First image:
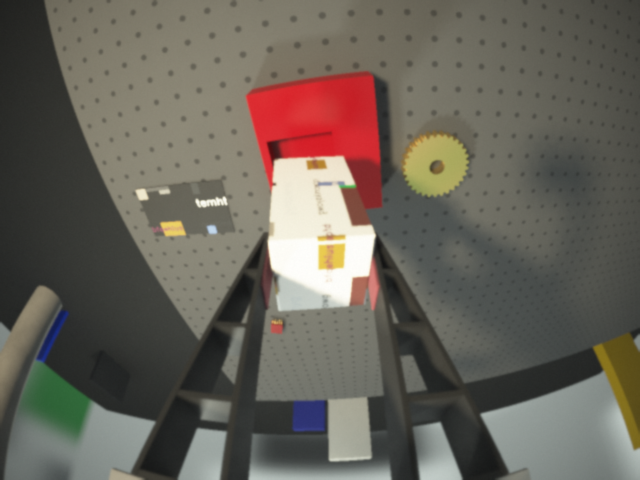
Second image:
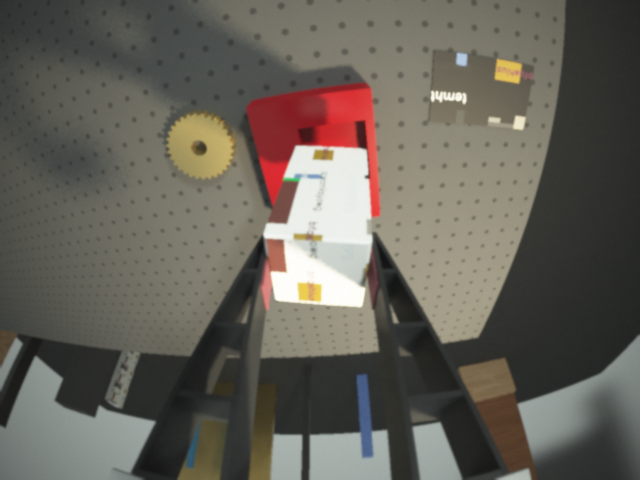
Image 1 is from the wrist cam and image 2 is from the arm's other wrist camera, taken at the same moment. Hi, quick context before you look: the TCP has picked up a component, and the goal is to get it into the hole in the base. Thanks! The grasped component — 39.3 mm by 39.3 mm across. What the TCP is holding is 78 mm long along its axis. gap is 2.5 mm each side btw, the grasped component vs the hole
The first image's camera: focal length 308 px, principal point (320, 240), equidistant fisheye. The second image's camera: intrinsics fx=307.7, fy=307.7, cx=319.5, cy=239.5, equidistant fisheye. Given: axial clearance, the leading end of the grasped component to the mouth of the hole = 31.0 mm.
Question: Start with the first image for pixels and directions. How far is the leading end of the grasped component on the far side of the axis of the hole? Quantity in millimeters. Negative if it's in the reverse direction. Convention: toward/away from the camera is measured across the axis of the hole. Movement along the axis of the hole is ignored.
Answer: -1.0
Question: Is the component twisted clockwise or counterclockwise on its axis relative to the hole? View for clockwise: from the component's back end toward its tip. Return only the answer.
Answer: clockwise
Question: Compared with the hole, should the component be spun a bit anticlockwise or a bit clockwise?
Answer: anticlockwise
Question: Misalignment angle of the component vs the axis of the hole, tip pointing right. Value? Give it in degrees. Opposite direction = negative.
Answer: -5
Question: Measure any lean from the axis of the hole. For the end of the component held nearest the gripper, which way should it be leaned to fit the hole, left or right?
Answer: left
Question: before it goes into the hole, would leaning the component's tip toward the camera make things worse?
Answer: no
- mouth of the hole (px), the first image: (304, 165)
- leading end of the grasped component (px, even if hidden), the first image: (309, 187)
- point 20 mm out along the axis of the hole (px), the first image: (303, 179)
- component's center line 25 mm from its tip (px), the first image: (312, 208)
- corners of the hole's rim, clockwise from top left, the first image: (266, 141), (331, 131), (340, 188), (280, 196)
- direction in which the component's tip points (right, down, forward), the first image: [-0.09, -0.61, 0.79]
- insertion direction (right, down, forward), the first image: [0.00, -0.64, 0.77]
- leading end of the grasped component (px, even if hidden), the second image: (330, 176)
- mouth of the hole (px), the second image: (335, 154)
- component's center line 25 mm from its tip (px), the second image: (327, 200)
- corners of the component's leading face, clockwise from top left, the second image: (298, 146), (364, 149), (359, 203), (300, 200)
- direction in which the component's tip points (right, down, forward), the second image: [0.09, -0.67, 0.74]
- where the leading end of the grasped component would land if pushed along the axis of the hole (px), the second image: (329, 155)
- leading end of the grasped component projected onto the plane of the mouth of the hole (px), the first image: (310, 164)
